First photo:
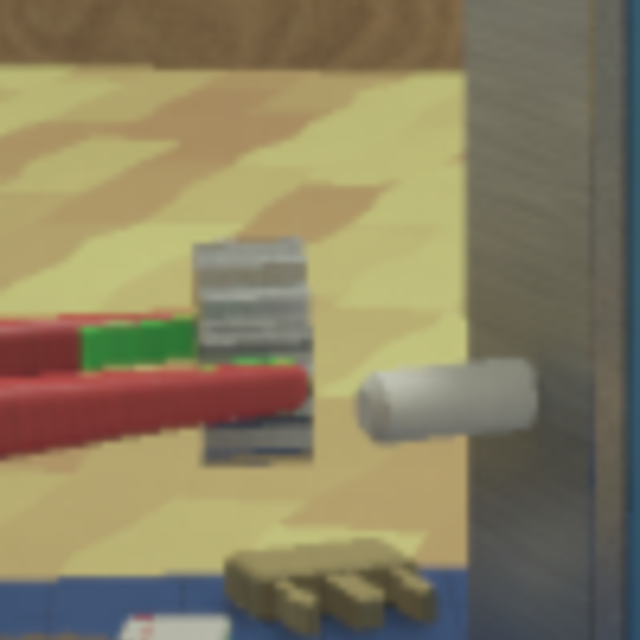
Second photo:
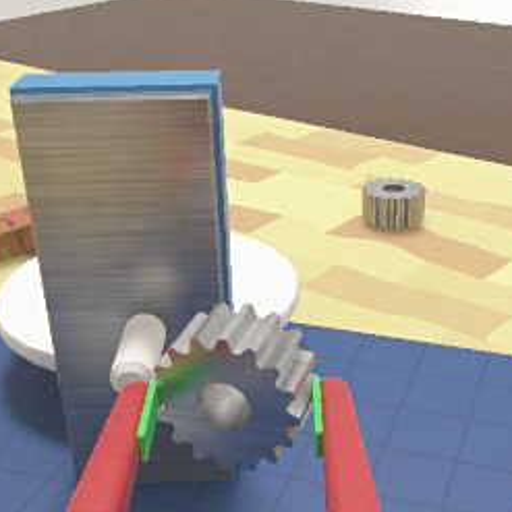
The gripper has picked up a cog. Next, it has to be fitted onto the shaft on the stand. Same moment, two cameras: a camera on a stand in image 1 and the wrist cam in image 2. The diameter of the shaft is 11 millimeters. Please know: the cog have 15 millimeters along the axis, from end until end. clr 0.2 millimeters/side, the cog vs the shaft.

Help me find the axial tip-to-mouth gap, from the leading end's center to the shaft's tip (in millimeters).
20.7 mm
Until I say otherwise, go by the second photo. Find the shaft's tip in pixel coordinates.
(131, 383)
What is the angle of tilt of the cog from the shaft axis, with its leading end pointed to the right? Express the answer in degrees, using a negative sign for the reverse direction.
17
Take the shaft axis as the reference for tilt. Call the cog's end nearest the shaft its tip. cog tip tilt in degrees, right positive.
17
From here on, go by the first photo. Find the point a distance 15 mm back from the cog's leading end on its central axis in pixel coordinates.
(200, 355)
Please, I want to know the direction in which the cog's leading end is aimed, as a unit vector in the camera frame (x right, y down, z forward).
[1.00, -0.05, 0.02]
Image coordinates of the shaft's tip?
(363, 410)
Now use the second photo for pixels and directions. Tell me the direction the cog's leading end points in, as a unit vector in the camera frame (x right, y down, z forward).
[0.29, -0.48, 0.83]
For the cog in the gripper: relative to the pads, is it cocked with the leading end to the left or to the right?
right
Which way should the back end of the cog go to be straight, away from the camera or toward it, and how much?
Toward the camera, 5 degrees.
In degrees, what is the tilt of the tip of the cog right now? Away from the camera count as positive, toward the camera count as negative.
-5°
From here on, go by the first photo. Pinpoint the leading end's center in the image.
(306, 350)
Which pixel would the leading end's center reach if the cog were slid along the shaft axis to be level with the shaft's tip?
(440, 336)
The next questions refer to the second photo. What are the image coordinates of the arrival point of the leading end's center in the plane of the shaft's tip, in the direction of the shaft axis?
(251, 321)
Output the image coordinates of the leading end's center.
(248, 367)
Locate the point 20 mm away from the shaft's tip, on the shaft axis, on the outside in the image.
(117, 431)
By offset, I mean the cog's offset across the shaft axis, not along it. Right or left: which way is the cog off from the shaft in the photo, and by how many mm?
Right, 25.6 mm
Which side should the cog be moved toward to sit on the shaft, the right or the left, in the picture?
left
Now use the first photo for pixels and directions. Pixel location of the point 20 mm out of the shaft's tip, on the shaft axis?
(239, 423)
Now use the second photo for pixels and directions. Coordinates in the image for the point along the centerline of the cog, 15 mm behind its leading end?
(223, 406)
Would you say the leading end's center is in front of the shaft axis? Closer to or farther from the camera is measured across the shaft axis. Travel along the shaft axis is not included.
yes
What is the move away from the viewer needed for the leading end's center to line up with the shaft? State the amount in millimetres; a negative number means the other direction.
23.1
